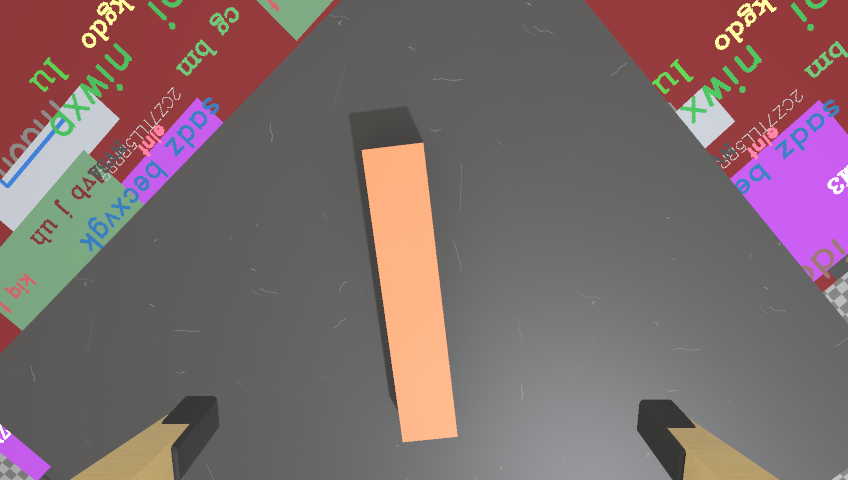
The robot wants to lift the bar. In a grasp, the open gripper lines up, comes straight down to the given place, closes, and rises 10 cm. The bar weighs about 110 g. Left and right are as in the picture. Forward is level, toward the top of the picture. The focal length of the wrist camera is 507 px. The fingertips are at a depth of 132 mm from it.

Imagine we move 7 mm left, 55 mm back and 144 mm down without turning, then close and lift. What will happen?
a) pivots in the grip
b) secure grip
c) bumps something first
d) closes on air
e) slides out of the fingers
d

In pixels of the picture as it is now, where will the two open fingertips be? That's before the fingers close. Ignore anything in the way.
(319, 366) and (513, 367)

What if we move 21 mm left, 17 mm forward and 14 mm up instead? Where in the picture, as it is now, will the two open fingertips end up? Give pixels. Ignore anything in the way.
(96, 375) and (573, 378)

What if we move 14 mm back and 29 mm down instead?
(259, 405) and (597, 407)

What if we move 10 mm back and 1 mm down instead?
(223, 445) and (633, 448)

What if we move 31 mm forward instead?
(209, 298) and (647, 301)
